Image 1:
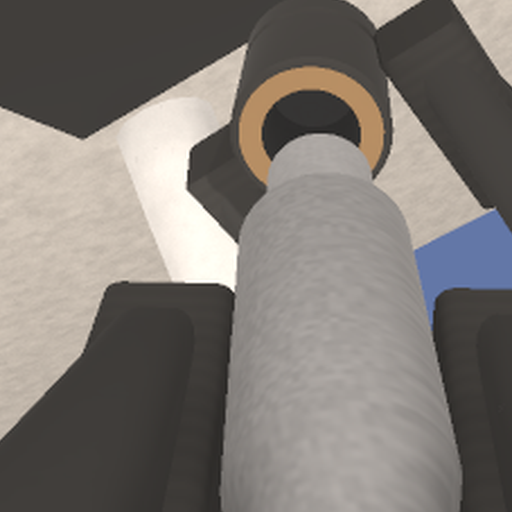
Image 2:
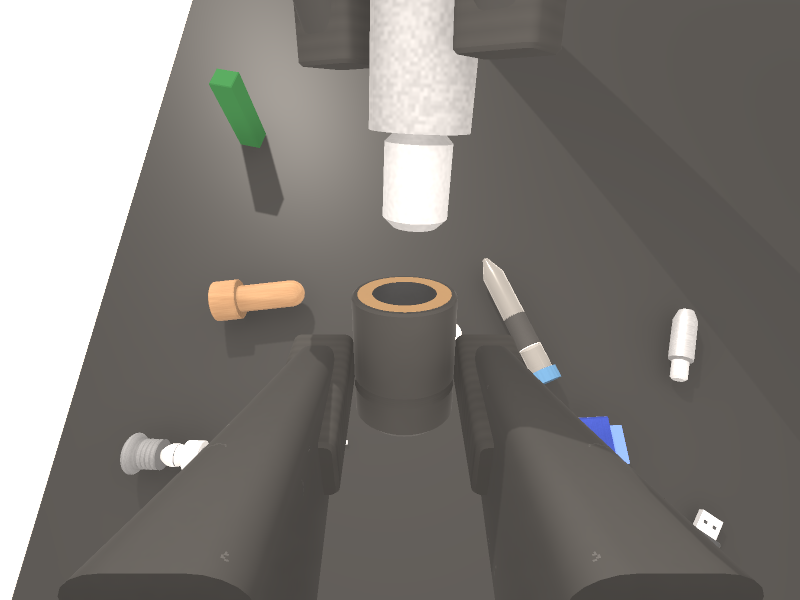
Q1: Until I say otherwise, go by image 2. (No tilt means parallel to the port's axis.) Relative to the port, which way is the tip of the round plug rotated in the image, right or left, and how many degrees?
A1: Left, 2 degrees

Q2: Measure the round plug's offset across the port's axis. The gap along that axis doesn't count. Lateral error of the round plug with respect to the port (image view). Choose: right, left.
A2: Right

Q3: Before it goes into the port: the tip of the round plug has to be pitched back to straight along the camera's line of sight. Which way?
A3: Toward the lens

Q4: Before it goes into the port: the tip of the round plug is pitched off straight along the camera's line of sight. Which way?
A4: Away from the lens

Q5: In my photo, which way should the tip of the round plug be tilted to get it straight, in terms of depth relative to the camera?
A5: Toward the camera
